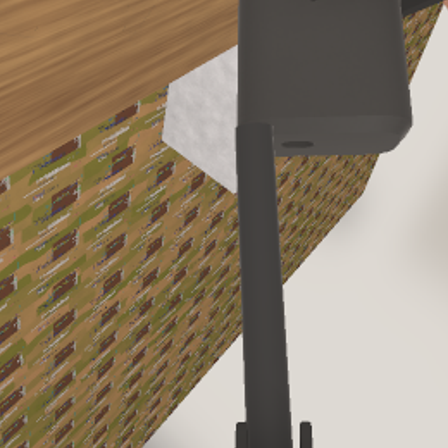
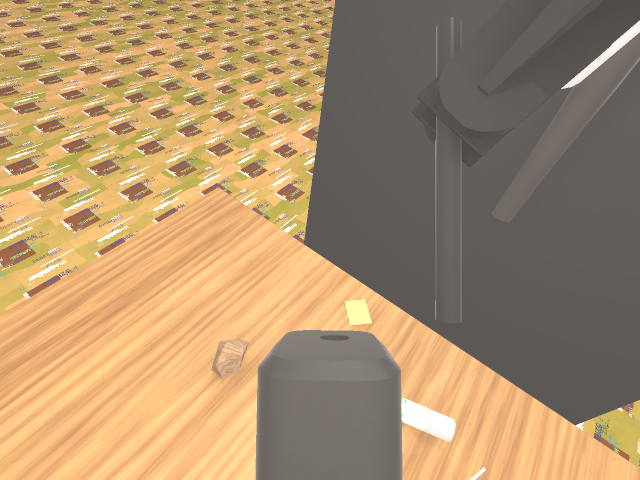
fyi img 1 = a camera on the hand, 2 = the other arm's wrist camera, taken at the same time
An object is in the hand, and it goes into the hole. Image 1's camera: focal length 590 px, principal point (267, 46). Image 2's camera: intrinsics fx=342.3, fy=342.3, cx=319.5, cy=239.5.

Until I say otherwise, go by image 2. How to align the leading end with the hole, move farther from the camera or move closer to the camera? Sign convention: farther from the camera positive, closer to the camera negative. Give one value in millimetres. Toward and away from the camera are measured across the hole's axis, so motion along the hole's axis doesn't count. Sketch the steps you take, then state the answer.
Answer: Image 2: leading end at (448, 320), hole at (334, 337)
Image 1: leading end at (253, 127), hole at (297, 144)
Let g be the gap along the axis, d the offset away from image 2's camera, and s the offset to the right in image 2
s ≈ 24.8 mm
In image 2 it looks 4.1 mm out along the axis: 0.98 g + 0.18 d - 0.03 s = 4.1
In image 1 it looks -6.5 mm across the axis (right is positive): -0.99 d + 0.15 s = -6.5
Solving: g = 3.0 mm, d = 10.3 mm
Answer: -10.3
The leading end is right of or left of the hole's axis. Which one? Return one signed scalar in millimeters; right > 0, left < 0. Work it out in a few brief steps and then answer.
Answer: Leading end at (448, 320), hole at (334, 337)
Gap along the axis ≈ 3.0 mm
Pushed straight in, it lands at (448, 333)
Its miss has a component of 114.2 px right
Scale that way ≈ 4.6 px/mm
Offset = 114.2 / 4.6 = 24.8 mm
Answer: 24.8
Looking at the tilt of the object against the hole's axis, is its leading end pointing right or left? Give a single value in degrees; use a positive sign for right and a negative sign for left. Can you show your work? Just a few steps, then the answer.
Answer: Leading end at (448, 320)
50 mm back along its center line: (448, 107)
If it were straight, that would be at (442, 112)
The difference has a component of 4.8 px right
At about 4.4 px/mm, that's 4.8 / 4.4 = 1.1 mm
Its tail end leans asin(1.1 / 50) = 1° that way, so its leading end points left
Answer: -1
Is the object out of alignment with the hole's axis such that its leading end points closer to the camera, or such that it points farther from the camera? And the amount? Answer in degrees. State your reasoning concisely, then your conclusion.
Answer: If it were straight, the object would be seen about 83° from end-on
It's seen about 80° from end-on
Its tail end leans 83 - 80 = 3° closer to the camera, so its leading end points farther from the camera
Answer: farther, 3 degrees
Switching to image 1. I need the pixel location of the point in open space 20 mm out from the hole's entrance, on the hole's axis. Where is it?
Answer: (300, 255)
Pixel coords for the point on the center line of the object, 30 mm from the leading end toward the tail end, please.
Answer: (265, 352)
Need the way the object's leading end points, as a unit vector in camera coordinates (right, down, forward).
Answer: [-0.06, -0.92, 0.39]
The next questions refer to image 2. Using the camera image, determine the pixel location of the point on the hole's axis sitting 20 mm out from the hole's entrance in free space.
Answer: (334, 244)
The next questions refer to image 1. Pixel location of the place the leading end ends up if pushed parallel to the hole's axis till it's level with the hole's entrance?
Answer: (253, 108)
